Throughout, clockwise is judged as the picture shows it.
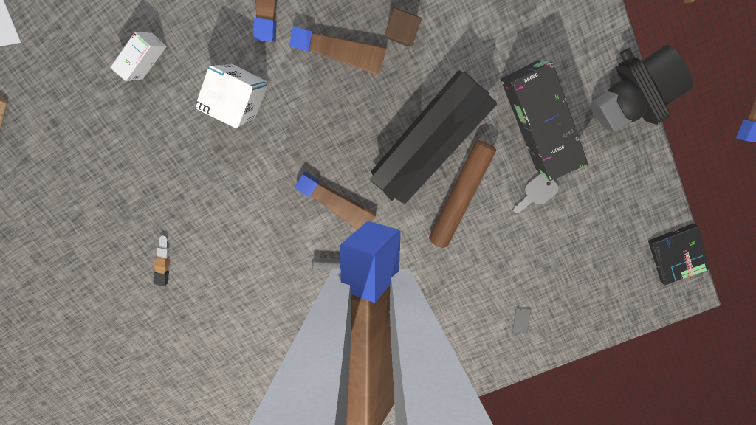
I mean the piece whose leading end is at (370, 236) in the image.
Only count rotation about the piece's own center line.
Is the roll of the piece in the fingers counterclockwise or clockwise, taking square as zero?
clockwise
